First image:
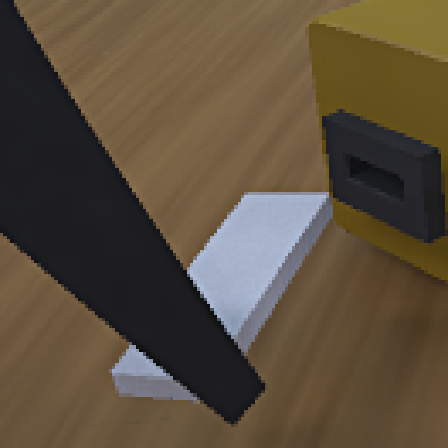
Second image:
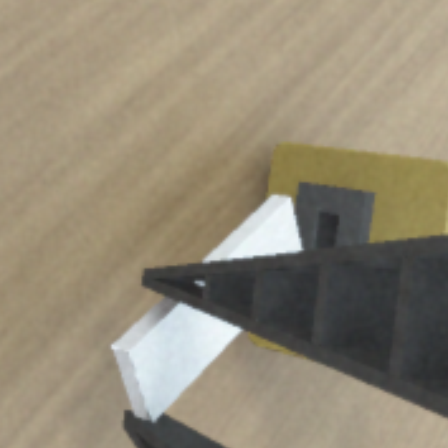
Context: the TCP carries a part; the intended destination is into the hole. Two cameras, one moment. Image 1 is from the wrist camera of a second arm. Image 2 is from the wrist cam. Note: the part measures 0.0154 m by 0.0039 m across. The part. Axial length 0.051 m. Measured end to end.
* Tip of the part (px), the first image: (290, 202)
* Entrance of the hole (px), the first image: (373, 178)
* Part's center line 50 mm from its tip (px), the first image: (163, 385)
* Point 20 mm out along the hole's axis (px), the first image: (279, 221)
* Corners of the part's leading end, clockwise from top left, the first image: (247, 192), (329, 193), (333, 213), (251, 212)
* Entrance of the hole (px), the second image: (322, 250)
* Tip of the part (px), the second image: (289, 228)
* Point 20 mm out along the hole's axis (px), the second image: (273, 248)
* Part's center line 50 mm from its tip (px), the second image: (133, 383)
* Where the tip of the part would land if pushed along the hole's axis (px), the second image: (325, 231)
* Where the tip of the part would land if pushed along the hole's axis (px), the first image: (358, 172)

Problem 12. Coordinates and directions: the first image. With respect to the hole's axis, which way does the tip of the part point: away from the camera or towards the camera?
Away

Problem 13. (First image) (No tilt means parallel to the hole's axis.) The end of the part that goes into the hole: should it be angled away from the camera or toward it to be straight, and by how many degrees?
Toward the camera, 30°

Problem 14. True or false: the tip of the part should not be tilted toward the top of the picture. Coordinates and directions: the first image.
True

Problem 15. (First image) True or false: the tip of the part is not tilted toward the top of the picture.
False

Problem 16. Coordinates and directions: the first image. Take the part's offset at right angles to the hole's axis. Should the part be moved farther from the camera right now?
No

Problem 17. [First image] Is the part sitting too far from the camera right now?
Yes

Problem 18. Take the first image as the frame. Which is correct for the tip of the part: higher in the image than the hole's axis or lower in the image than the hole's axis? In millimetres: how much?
Higher, 2 mm

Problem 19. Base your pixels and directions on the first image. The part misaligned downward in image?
No

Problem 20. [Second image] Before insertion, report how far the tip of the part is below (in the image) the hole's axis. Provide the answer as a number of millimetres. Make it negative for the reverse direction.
-4

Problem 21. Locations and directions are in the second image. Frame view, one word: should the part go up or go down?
down
